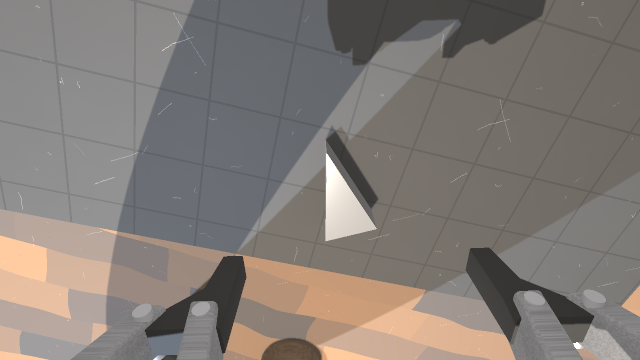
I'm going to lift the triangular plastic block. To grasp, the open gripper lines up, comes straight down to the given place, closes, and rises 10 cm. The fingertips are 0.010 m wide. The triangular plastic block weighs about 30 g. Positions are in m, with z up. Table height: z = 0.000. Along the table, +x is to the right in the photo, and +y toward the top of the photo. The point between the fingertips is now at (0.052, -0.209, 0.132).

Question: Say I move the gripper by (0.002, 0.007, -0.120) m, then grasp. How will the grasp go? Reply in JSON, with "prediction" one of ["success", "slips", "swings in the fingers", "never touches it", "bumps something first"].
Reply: {"prediction": "never touches it"}

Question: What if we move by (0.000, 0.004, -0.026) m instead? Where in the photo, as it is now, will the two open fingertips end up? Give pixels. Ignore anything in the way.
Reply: (257, 216) and (442, 209)

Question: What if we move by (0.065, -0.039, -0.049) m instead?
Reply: (396, 263) and (538, 258)
